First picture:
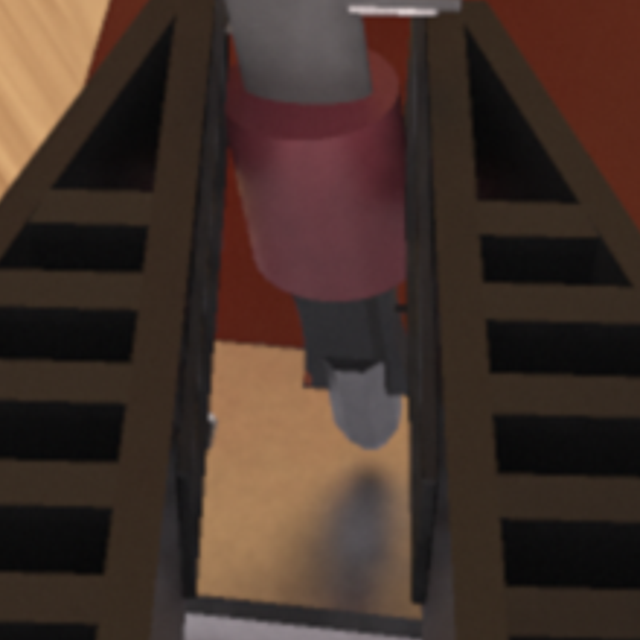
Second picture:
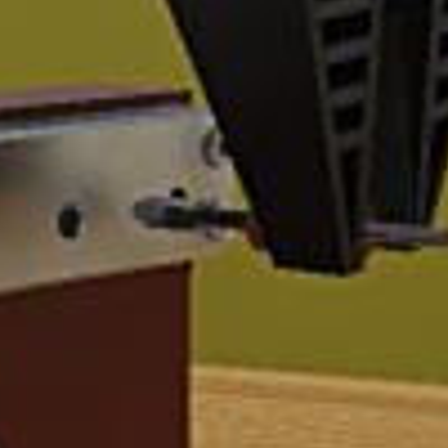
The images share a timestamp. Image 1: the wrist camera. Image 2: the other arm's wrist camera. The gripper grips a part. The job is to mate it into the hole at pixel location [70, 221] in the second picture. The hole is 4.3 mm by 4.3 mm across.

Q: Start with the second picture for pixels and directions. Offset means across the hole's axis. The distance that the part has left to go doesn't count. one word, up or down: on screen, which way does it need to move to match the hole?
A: down
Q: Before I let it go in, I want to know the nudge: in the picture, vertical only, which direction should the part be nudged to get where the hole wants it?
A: Down
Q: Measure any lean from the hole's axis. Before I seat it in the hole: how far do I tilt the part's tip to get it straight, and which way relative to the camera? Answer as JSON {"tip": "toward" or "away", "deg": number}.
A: {"tip": "away", "deg": 6.6}
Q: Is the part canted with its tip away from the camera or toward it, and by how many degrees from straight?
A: Tip toward the camera, 6.6°
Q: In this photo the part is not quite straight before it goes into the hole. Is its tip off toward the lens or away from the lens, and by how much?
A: Toward the lens, 6.6°
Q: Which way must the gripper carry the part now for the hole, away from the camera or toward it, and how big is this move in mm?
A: Toward the camera, 10 mm.
